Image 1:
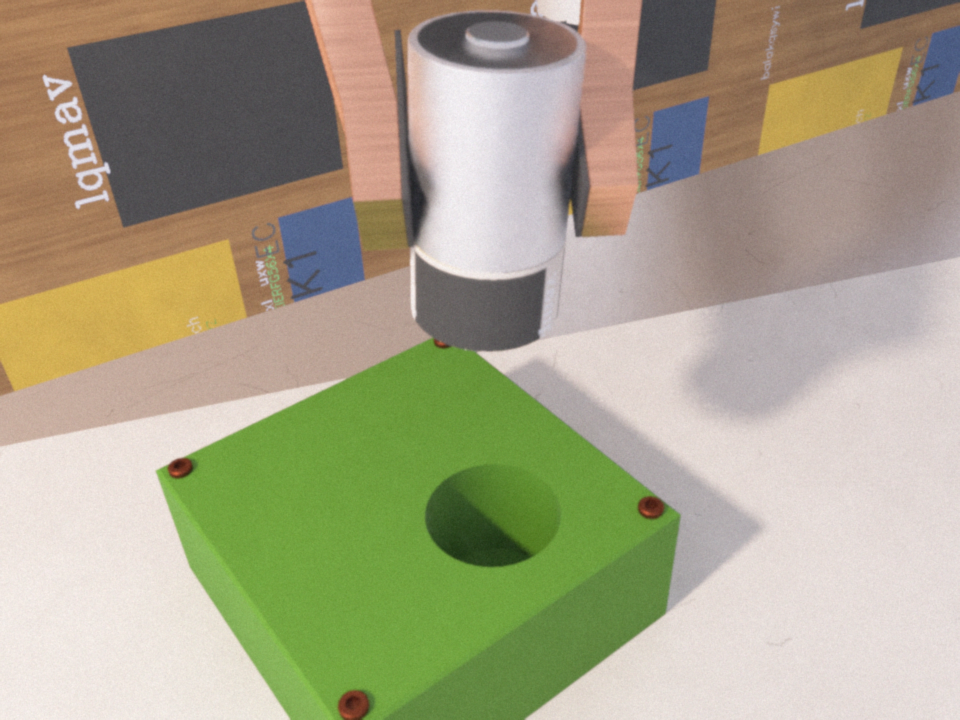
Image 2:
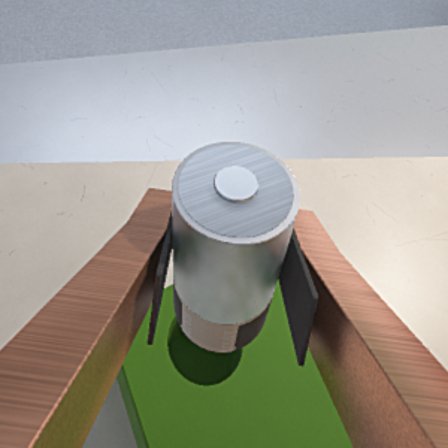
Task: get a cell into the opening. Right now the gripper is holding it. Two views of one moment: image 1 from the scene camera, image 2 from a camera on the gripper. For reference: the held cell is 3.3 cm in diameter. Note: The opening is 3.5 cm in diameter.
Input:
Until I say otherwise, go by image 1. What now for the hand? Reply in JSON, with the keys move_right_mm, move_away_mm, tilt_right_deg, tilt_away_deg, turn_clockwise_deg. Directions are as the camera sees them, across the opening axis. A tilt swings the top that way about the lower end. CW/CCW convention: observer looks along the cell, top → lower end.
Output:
{"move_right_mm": 0.2, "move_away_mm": -8.9, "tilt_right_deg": -4, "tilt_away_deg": 0, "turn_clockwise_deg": 0}
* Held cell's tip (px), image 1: (484,308)
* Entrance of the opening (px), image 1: (492,512)
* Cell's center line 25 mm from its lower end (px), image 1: (489,210)
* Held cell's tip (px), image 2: (220,299)
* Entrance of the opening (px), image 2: (205,339)
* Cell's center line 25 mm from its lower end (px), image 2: (225,260)
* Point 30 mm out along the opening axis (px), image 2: (213,309)
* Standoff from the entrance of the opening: 58.5 mm
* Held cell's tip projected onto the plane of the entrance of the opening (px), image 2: (203,362)
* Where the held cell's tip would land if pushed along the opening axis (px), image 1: (491,487)
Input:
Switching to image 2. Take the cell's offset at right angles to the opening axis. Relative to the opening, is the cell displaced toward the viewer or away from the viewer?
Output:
Toward the viewer
